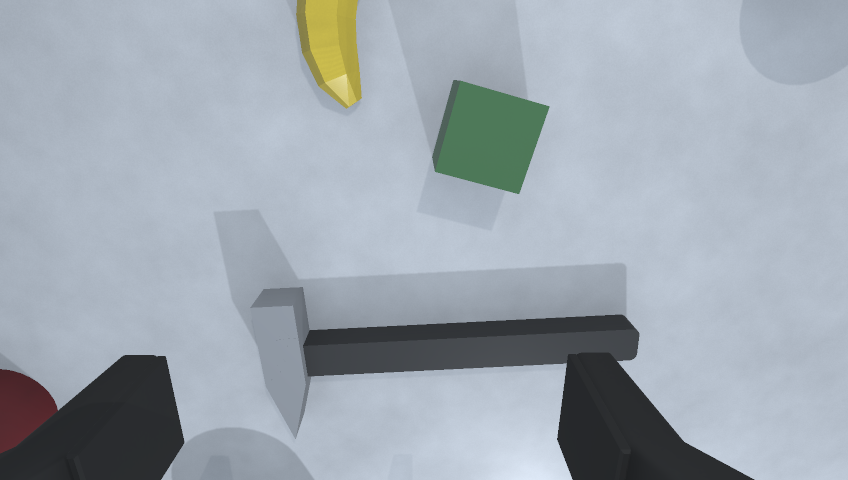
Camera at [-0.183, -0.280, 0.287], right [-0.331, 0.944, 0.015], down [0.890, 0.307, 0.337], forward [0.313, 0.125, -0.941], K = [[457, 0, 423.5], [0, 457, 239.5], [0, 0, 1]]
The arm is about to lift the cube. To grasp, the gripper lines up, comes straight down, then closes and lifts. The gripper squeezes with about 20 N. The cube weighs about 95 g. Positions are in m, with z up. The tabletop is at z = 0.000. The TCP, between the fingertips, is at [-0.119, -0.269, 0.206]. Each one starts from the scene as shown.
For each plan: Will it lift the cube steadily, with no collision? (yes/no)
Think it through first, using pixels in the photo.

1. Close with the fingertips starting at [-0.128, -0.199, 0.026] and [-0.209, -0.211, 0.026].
Open fingertips: [516, 216] and [554, 73]
Their height above the table: 0.026 m
Way in: clear.
The fingers overlap it by 0.021 m from their tips.
Width at the pads: 0.046 m
Once gripped, the pads press on it head-on.
Weight: about 95 g
Center of mass: [484, 134], 0.023 m horizontally from the middle of where it's gripped
The pads can hold that.
Answer: yes

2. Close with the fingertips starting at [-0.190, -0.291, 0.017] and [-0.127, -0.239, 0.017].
Open fingertips: [402, 56] and [451, 193]
Their height above the table: 0.017 m
Way in: clear.
The fingers overlap it by 0.030 m from their tips.
They meet a corner or a slope.
That's too steep for friction to hold.
Answer: no

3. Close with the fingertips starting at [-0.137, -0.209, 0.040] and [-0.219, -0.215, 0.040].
Open fingertips: [511, 203] and [563, 50]
Their height above the table: 0.040 m
Way in: clear.
The fingers overlap it by 0.007 m from their tips.
Width at the pads: 0.047 m
Once gripped, the pads press on it head-on.
Weight: about 95 g
Center of mass: [484, 134], 0.020 m horizontally from the middle of where it's gripped
The pads can hold that.
Answer: yes

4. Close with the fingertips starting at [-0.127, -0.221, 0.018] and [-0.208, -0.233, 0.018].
Open fingertips: [479, 203] and [513, 61]
Their height above the table: 0.018 m
Way in: clear.
The fingers overlap it by 0.029 m from their tips.
Width at the pads: 0.048 m
Once gripped, the pads press on it head-on.
Weight: about 95 g
Center of mass: [484, 134], 0.007 m horizontally from the middle of where it's gripped
The pads can hold that.
Answer: yes

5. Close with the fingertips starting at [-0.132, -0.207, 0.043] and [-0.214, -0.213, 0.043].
Open fingertips: [512, 215] and [564, 62]
Their height above the table: 0.043 m
Way in: clear.
The fingers overlap it by 0.004 m from their tips.
Width at the pads: 0.046 m
Once gripped, the pads press on it head-on.
Weight: about 95 g
Center of mass: [484, 134], 0.020 m horizontally from the middle of where it's gripped
The pads can hold that.
Answer: yes

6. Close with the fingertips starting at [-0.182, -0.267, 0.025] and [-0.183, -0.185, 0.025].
Open fingertips: [439, 86] and [576, 136]
Their height above the table: 0.025 m
Way in: clear.
The fingers overlap it by 0.022 m from their tips.
Width at the pads: 0.047 m
Once gripped, the pads press on it head-on.
Weight: about 95 g
Center of mass: [484, 134], 0.018 m horizontally from the middle of where it's gripped
The pads can hold that.
Answer: yes

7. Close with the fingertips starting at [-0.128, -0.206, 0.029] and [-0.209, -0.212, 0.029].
Open fingertips: [505, 215] and [553, 71]
Their height above the table: 0.029 m
Way in: clear.
The fingers overlap it by 0.018 m from their tips.
Width at the pads: 0.046 m
Once gripped, the pads press on it head-on.
Weight: about 95 g
Center of mass: [484, 134], 0.021 m horizontally from the middle of where it's gripped
The pads can hold that.
Answer: yes
